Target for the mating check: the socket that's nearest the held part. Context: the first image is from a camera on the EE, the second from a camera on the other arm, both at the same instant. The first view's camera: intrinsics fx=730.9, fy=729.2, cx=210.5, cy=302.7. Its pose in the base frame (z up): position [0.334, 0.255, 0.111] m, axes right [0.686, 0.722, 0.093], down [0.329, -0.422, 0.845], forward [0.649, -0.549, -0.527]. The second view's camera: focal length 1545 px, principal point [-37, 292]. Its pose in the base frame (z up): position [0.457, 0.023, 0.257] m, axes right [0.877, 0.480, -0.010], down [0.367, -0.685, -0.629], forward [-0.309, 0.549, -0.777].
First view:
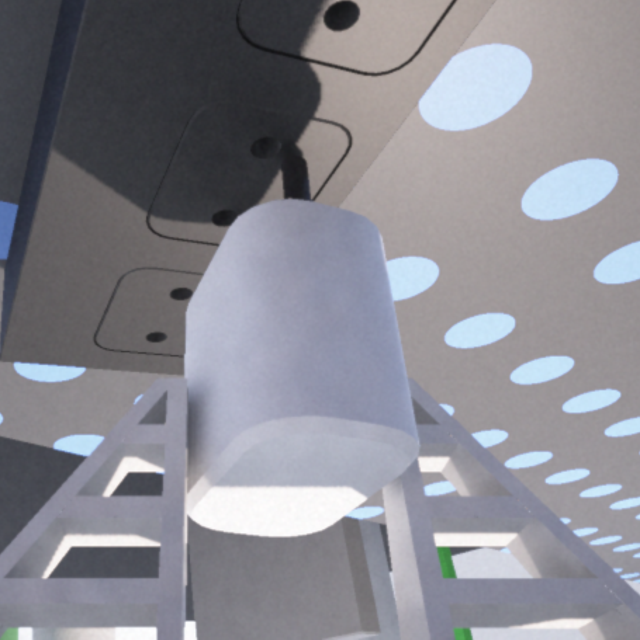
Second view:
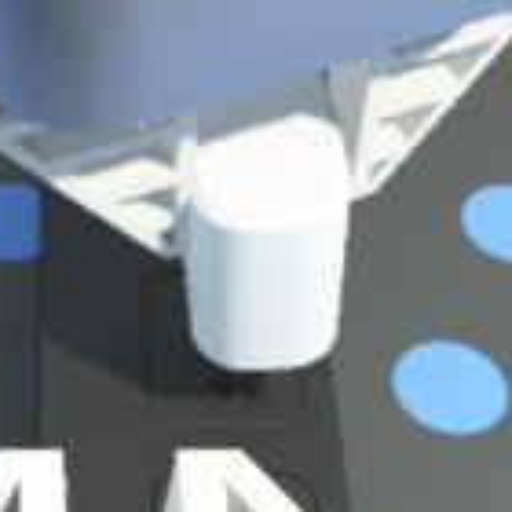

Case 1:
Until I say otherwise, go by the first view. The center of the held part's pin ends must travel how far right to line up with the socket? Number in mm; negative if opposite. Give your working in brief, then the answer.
Tip at [272, 200], socket at [244, 185]
Gap along the axis ≈ 1.1 mm
Pushed straight in, it lands at [271, 195]
Its miss has a component of 25.5 px right
Scale that way ≈ 5.65 px/mm
Offset = 25.5 / 5.65 = 4.5 mm
So: -4.5

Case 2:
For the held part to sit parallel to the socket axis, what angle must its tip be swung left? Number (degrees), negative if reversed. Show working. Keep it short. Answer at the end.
Tip at [272, 200]
50 mm back along its center line: [290, 461]
If it were straight, that would be at [320, 469]
The difference has a component of 28.8 px left
At about 7.13 px/mm, that's 28.8 / 7.13 = 4.0 mm
Its rear end leans asin(4.0 / 50) = 5° that way, so its tip points right
So: +5

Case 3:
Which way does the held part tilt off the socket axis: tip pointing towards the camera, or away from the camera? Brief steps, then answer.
If it were straight, the held part would be seen about 51° from end-on
It's seen about 46° from end-on
Its rear end leans 51 - 46 = 5° towards the camera, so its tip points away from the camera
So: Away

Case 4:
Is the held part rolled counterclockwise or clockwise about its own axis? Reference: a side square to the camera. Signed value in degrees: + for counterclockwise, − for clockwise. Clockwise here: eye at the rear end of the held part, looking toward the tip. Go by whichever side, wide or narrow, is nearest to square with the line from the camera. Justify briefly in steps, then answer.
Across its tip, its midline runs from [261, 197] to [283, 202]
Square to the camera, that would run from [260, 201] to [284, 199]
So it's rolled about 25° clockwise
So: -25

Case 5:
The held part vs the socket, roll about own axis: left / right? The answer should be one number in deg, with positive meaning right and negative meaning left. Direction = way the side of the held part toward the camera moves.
-1

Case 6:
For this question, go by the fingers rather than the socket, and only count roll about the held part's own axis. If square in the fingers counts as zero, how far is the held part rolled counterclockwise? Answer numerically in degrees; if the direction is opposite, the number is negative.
-19

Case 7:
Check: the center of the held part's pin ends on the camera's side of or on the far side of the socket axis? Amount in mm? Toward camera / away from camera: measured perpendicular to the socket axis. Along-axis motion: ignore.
4.1 mm to the far side

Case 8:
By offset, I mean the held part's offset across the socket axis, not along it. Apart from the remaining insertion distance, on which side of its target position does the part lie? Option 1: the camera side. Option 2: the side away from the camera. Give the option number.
2
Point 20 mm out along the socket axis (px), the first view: [258, 279]
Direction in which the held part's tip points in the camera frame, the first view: [0.00, -0.81, 0.58]
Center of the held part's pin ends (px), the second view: [254, 348]
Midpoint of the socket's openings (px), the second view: [221, 345]
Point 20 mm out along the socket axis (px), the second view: [234, 276]
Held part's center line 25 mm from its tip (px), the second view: [258, 258]
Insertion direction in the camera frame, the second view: [0.01, 0.63, 0.78]
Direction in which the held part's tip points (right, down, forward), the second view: [0.12, 0.65, 0.75]
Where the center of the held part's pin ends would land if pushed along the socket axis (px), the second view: [254, 352]

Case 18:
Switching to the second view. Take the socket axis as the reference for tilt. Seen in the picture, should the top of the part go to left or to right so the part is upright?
right

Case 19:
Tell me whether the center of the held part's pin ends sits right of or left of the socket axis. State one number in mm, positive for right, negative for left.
+6.1
